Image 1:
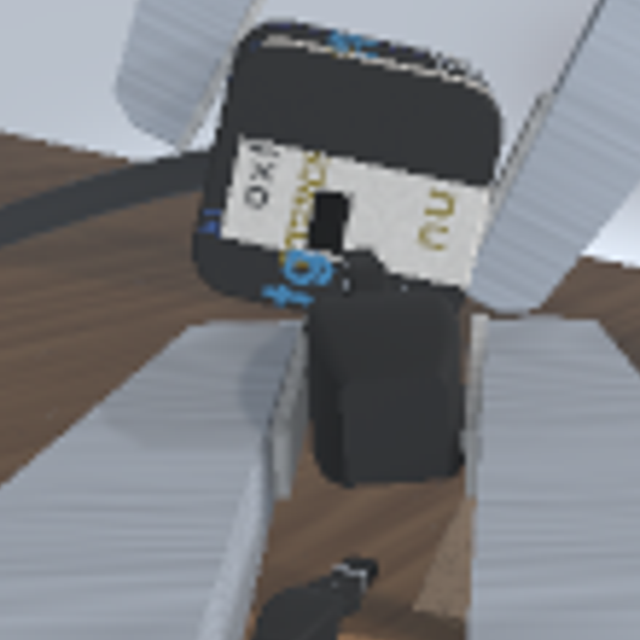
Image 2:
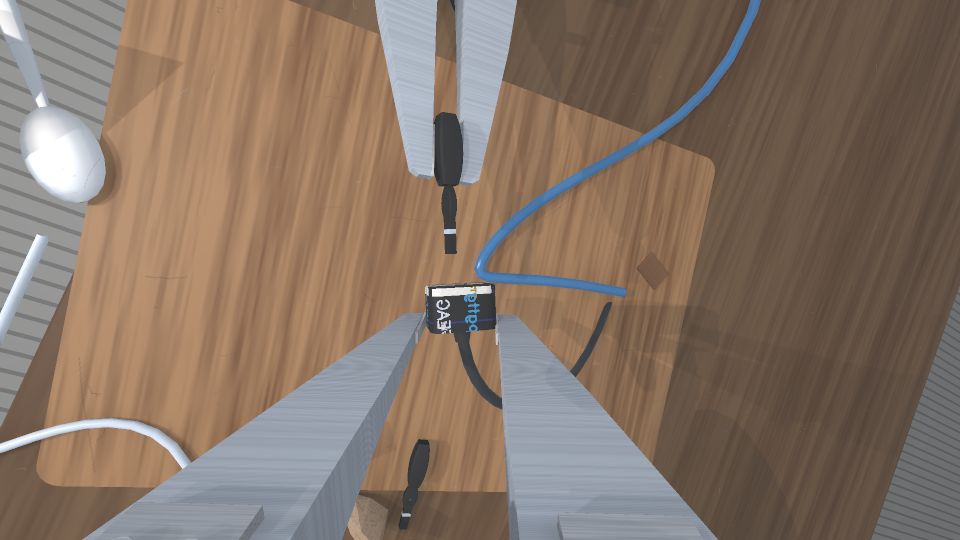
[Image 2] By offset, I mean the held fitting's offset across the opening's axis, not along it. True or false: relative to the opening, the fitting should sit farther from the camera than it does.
False
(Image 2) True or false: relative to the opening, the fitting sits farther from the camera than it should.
True
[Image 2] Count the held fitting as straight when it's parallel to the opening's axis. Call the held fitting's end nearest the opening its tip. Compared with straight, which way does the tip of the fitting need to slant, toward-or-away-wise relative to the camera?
Toward the camera
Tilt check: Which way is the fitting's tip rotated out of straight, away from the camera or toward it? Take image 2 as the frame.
The tip is rotated 4° away from the camera.
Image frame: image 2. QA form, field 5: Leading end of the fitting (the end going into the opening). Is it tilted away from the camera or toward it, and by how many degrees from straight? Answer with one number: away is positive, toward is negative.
4°
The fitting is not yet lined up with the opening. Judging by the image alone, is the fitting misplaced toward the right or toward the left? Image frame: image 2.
Toward the left
